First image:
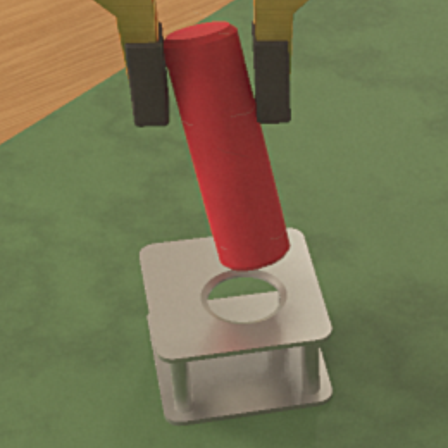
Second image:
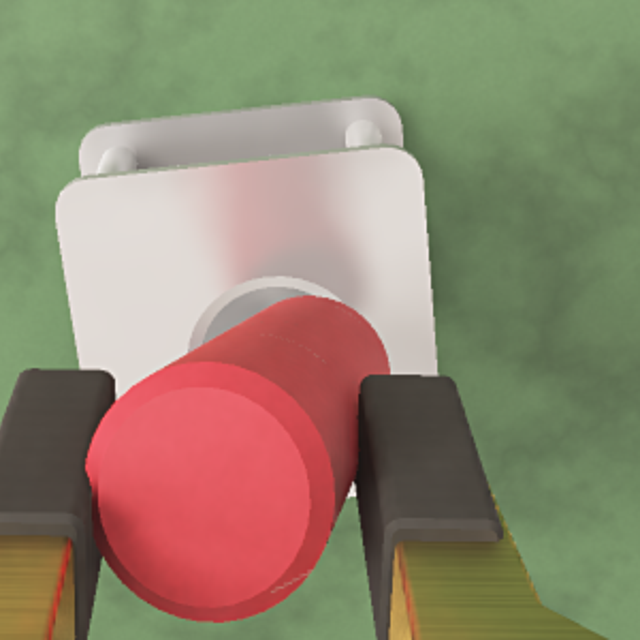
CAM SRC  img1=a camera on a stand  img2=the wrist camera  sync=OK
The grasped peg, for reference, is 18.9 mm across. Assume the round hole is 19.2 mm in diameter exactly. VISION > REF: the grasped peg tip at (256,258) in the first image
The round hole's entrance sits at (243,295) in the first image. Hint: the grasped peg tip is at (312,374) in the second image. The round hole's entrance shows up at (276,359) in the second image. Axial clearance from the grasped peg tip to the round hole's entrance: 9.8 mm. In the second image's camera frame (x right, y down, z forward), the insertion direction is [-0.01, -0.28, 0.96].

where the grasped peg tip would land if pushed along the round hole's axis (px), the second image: (308,338)
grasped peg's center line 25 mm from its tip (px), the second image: (278,411)
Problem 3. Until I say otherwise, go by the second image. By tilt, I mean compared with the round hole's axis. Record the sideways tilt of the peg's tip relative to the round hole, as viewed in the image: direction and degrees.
Right, 9°
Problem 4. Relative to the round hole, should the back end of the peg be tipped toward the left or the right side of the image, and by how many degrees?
Toward the right side, 9 degrees
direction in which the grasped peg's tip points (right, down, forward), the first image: [0.17, 0.87, 0.46]
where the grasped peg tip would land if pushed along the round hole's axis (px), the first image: (258,287)
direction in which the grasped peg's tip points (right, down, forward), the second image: [0.17, 0.04, 0.98]
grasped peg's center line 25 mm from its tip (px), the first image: (233,168)
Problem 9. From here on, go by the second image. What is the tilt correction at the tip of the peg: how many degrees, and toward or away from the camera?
20° toward the camera
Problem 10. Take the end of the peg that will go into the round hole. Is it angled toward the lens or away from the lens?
Away from the lens
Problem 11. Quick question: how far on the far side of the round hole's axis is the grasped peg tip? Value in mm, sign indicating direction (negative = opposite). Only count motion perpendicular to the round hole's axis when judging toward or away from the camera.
-3
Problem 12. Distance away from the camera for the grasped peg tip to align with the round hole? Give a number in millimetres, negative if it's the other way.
3
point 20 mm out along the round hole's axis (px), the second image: (280,441)
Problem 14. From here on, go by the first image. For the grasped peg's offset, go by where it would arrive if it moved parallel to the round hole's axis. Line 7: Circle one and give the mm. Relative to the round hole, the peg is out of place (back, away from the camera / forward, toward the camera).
Back, away from the camera, 3 mm
